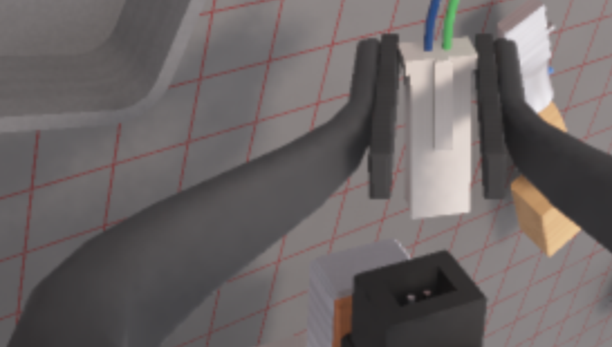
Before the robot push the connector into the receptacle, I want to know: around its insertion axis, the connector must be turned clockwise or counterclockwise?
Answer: Counterclockwise
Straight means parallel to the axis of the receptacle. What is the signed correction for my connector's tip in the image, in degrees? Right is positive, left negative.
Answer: -4°
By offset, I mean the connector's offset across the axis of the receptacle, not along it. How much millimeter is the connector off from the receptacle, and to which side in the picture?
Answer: 1.5 mm to the right
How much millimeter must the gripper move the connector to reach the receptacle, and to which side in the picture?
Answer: 1.5 mm to the left
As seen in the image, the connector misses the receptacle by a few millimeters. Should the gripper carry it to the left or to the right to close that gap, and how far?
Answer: To the left, 1.5 mm
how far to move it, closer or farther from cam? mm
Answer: closer, 2.6 mm
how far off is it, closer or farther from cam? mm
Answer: farther, 2.6 mm
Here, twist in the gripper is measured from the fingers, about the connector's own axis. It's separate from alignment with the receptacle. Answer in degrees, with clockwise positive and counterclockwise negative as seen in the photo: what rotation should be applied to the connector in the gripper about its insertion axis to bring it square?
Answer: +12°
